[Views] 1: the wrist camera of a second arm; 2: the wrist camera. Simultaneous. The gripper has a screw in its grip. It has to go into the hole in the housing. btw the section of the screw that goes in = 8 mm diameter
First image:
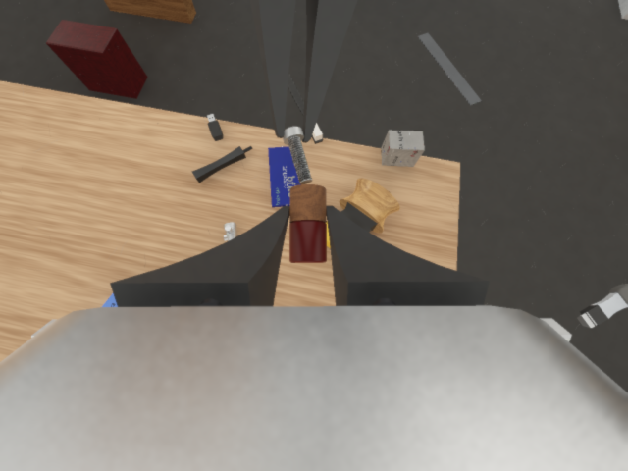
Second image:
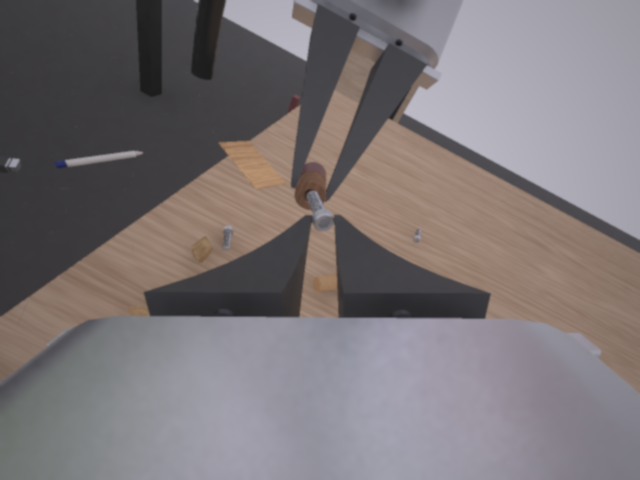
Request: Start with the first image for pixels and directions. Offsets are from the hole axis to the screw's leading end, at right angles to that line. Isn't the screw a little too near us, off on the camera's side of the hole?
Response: Yes

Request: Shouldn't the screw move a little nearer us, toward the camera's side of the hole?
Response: No

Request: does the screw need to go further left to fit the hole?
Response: no

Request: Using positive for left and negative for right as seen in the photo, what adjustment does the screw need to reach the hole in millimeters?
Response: -0.9 mm

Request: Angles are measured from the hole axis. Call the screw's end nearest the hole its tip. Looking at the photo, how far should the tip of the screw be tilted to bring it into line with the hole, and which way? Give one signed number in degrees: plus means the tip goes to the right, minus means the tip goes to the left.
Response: -16°

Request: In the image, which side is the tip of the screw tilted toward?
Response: Right
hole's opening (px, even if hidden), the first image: x=307, y=189
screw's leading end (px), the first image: x=306, y=182
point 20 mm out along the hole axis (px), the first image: x=307, y=156
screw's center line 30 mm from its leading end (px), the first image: x=292, y=134
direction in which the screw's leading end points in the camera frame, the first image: [0.28, 0.96, -0.11]
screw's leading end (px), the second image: x=312, y=196
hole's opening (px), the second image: x=310, y=196
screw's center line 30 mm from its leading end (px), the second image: x=323, y=221
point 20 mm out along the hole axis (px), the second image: x=308, y=209
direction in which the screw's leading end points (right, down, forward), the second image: [-0.22, -0.59, 0.78]
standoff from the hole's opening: 3.6 mm
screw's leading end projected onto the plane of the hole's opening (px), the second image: x=312, y=193
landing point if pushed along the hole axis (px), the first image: x=306, y=188
